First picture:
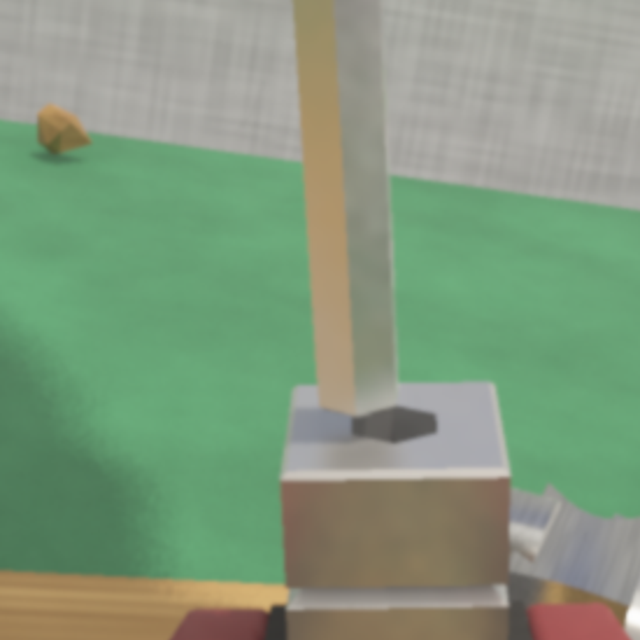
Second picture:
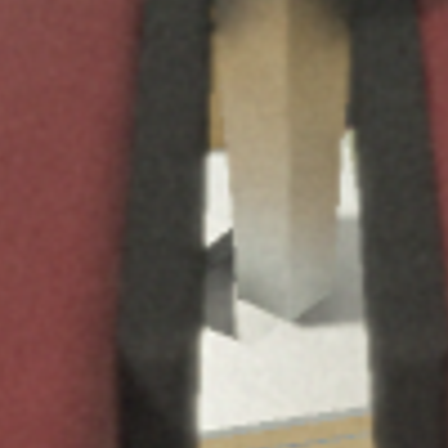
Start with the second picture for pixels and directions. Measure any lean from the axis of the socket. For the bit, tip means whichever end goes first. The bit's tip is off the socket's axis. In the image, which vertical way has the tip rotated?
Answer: Down
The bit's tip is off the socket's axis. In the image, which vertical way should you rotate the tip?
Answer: Up
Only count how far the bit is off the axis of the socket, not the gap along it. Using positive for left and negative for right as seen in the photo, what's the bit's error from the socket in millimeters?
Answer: -2.1 mm
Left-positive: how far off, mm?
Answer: -2.1 mm
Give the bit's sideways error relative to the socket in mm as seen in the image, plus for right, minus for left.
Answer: +2.1 mm
